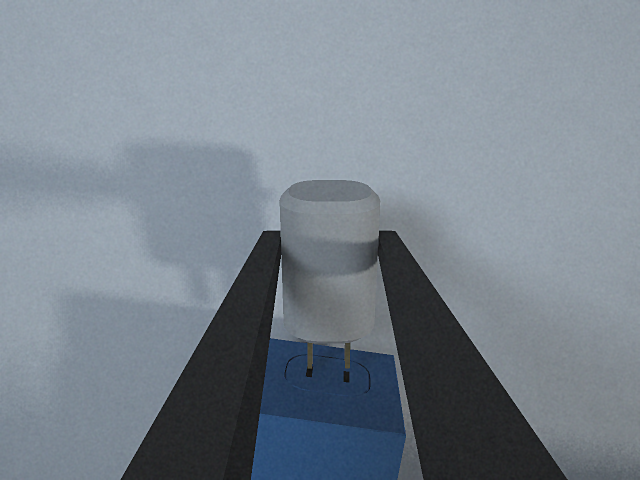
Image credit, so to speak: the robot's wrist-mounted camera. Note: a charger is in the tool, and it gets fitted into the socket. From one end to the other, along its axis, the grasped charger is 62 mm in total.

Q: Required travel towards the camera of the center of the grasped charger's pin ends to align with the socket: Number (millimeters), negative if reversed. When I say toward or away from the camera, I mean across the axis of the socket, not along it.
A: 2.8

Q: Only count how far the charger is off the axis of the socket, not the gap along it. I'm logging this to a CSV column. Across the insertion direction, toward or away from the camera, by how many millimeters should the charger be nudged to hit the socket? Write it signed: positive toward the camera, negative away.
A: 2.8

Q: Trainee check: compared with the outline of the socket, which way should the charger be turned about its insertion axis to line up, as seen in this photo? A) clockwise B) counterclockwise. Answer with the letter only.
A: A

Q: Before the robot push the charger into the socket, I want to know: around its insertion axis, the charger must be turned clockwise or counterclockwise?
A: Clockwise

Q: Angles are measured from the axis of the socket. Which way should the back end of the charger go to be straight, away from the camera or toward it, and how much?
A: Away from the camera, 7 degrees.

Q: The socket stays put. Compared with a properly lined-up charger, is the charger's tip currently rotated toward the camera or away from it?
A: The tip is rotated 7° away from the camera.

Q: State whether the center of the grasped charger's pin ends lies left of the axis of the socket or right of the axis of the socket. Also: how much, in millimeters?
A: Left, 0.3 mm

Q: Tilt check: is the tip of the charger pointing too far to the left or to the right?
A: right

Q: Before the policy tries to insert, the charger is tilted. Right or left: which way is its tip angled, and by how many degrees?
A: Right, 6 degrees
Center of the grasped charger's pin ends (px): (328, 363)
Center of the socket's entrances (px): (327, 374)
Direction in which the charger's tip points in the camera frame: [0.00, 0.92, 0.39]
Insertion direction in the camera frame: [-0.12, 0.95, 0.29]
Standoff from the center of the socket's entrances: 2.4 mm
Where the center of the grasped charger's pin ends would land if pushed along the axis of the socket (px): (327, 369)
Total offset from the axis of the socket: 2.8 mm
